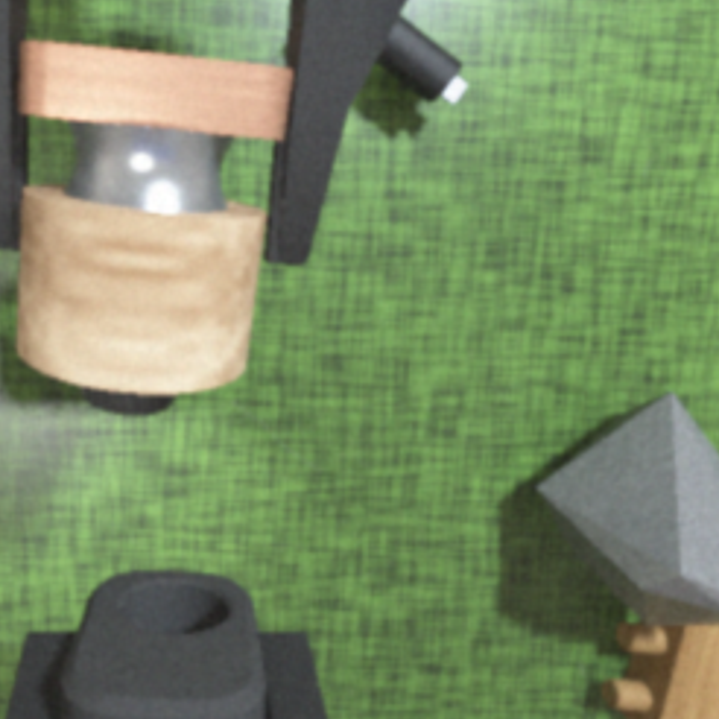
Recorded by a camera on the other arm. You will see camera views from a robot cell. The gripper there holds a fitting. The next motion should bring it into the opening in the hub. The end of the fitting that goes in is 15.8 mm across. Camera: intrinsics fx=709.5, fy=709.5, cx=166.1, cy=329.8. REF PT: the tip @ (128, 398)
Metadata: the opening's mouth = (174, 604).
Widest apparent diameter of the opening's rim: 107 px
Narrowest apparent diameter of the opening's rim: 52 px
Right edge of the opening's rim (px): (228, 604)
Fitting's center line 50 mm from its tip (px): (155, 91)
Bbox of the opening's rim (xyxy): [121, 580, 228, 632]
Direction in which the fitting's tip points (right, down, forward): [-0.10, 0.95, 0.28]
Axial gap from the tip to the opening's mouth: 28.9 mm
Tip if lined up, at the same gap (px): (177, 419)
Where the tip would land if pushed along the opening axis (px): (126, 561)
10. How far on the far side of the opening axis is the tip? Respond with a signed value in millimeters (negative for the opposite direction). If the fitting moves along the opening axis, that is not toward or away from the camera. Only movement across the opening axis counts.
15.4
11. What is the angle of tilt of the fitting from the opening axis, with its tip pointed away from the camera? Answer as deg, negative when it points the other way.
10.7
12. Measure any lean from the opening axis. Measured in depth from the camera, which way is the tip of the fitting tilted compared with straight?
Away from the camera
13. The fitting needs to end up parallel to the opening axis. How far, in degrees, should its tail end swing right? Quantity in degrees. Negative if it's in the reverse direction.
-4.6
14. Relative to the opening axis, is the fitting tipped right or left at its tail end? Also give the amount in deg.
Right, 4.6°
